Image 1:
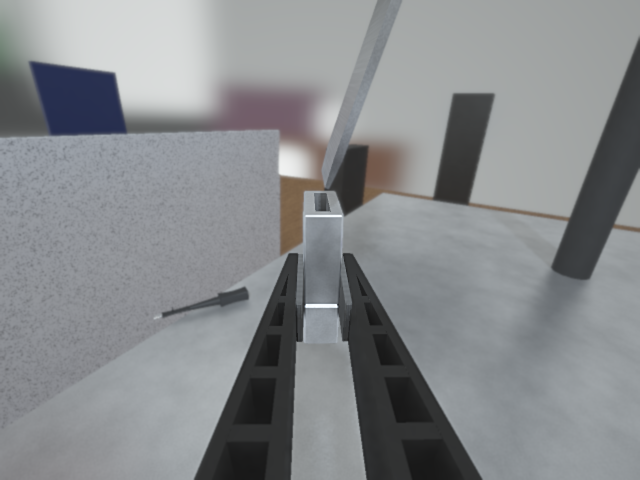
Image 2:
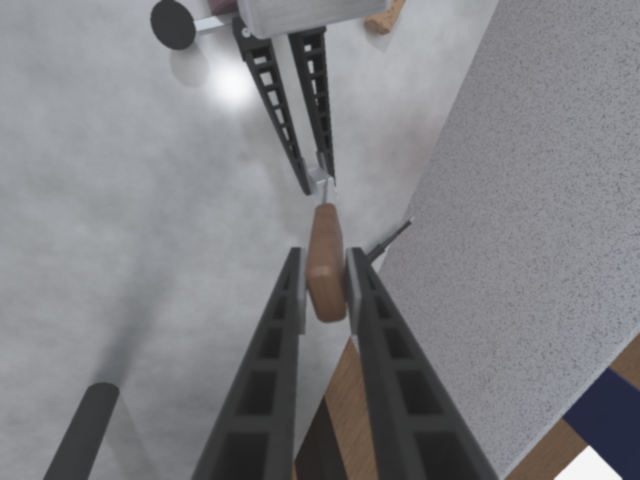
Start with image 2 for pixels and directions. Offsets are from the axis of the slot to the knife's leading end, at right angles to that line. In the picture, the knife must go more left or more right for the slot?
More right

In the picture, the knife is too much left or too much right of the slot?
Too much left

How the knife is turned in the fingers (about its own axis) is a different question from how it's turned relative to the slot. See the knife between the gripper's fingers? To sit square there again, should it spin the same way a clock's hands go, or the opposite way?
It should spin the same way as a clock's hands, by 15°.

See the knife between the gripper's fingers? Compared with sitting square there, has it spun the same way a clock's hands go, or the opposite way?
It has spun the opposite way to a clock's hands, by 15°.

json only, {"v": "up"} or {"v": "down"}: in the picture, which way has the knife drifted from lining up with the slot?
{"v": "up"}

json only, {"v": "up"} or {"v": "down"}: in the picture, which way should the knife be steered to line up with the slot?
{"v": "down"}

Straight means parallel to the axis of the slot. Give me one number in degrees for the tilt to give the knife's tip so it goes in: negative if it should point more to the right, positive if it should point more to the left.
+18°

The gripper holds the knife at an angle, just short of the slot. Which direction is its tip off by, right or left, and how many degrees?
Right, 18 degrees
